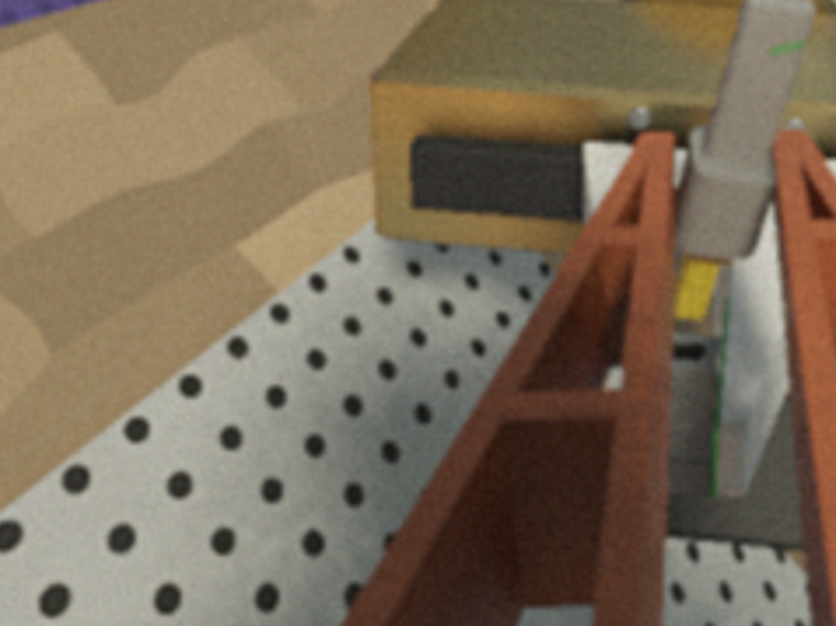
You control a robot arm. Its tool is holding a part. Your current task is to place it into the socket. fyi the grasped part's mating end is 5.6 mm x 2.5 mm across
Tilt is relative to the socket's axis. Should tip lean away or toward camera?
toward
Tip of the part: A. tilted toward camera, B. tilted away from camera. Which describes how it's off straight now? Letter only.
B
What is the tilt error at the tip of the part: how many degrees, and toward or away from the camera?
5° away from the camera
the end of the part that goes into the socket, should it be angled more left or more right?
right
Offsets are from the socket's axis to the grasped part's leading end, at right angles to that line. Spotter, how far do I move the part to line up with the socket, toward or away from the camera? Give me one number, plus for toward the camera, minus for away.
-4.2 mm
